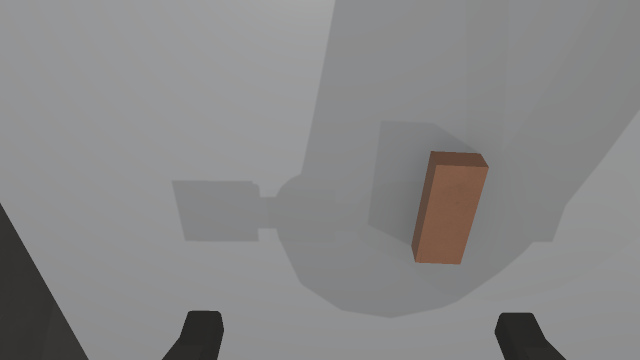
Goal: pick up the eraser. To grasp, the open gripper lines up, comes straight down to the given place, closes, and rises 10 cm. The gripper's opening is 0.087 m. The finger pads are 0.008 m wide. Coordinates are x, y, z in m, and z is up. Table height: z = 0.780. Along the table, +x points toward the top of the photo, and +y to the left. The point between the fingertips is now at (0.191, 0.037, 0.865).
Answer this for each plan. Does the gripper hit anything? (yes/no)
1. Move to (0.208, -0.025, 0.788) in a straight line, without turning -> no
